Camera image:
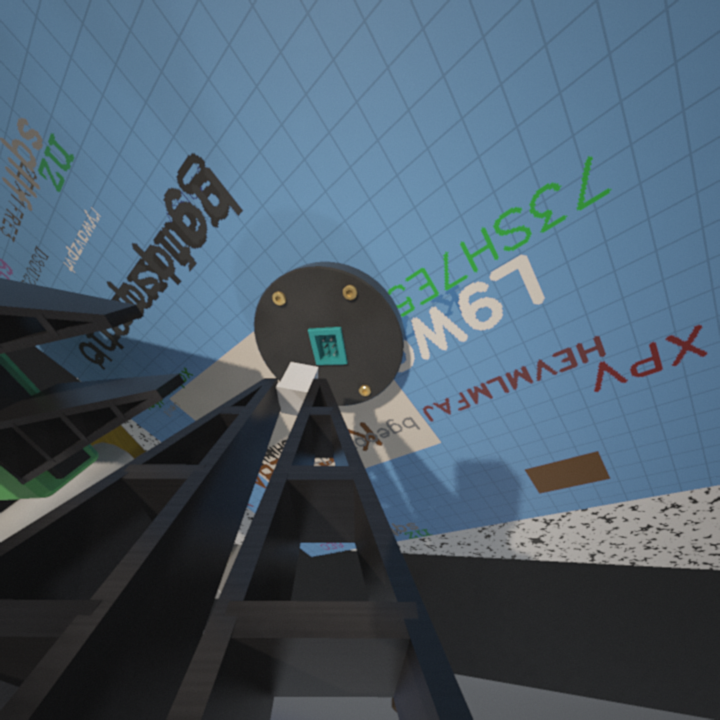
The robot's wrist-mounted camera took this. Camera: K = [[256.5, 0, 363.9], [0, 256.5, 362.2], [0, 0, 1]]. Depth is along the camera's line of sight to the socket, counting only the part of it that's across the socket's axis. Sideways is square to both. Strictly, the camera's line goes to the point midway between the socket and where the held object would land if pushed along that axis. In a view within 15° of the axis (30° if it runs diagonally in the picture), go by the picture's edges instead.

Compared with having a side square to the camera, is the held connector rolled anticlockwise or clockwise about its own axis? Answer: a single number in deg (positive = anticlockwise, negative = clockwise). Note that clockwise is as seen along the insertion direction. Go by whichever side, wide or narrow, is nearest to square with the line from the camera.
18
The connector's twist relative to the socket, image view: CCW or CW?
CW
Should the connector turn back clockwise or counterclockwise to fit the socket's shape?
counterclockwise
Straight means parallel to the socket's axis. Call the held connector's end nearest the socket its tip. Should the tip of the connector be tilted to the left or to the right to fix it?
The tip should be tilted to the right.
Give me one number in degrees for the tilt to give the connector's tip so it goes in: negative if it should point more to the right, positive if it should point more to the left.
-7°
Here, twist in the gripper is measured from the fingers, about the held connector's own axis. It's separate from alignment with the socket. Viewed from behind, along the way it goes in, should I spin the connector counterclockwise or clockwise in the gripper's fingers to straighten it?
counterclockwise
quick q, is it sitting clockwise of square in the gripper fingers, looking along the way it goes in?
yes
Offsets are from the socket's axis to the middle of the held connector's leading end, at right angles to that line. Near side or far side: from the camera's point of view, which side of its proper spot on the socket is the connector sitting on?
Near side
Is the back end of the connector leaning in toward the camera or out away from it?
away
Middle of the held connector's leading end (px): (305, 376)
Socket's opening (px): (327, 347)
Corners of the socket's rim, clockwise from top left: (314, 335), (335, 334), (340, 359), (320, 360)
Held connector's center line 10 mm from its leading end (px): (297, 394)
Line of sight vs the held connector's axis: 49°
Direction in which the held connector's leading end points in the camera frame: [0.14, -0.66, 0.74]
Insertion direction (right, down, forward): [0.17, -0.50, 0.85]
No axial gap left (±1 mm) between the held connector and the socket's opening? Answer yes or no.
No
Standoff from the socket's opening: 30.0 mm
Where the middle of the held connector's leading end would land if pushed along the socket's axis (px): (326, 344)
